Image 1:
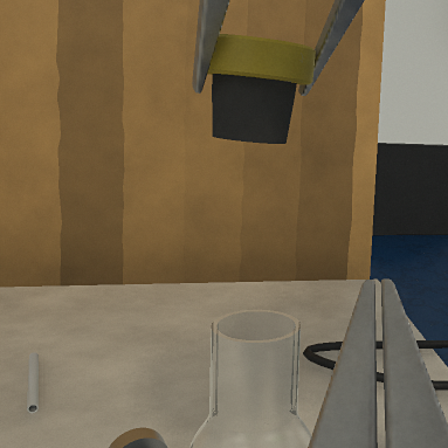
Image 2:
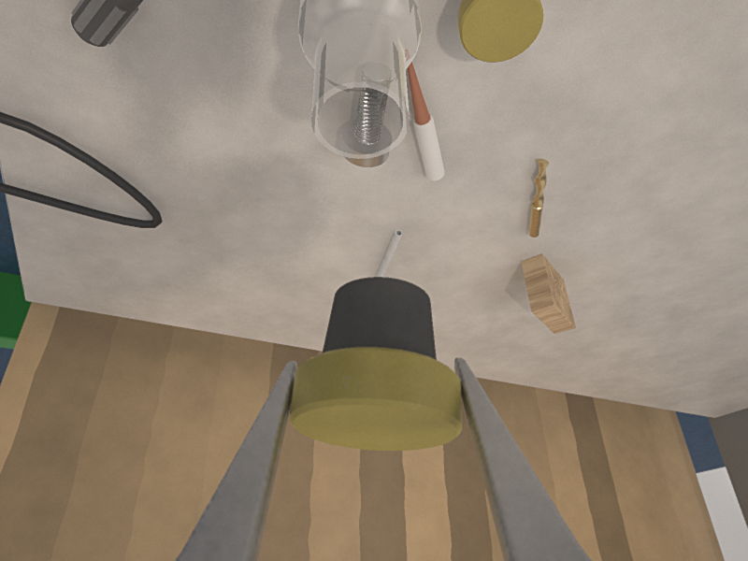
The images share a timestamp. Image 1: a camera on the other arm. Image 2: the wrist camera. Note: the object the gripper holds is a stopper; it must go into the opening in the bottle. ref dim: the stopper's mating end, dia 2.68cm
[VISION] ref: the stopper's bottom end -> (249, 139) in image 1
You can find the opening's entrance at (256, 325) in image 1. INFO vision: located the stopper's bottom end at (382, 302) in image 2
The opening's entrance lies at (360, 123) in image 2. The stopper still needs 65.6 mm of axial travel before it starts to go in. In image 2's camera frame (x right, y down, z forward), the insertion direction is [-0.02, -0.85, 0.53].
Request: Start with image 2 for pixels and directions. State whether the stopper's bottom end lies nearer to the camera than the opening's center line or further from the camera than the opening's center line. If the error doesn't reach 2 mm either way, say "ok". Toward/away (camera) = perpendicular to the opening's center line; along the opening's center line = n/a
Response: ok
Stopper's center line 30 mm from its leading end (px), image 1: (257, 48)
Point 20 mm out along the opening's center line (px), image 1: (258, 270)
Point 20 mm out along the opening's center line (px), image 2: (360, 169)
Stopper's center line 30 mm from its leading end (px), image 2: (375, 421)
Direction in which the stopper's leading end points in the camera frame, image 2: [0.06, -0.85, 0.52]
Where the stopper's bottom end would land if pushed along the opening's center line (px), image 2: (376, 121)
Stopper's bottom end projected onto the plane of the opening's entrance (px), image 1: (244, 328)

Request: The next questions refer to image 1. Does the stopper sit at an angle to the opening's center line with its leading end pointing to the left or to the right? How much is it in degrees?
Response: Left, 3 deg

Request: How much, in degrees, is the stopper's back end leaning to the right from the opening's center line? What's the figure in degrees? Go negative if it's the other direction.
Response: 3
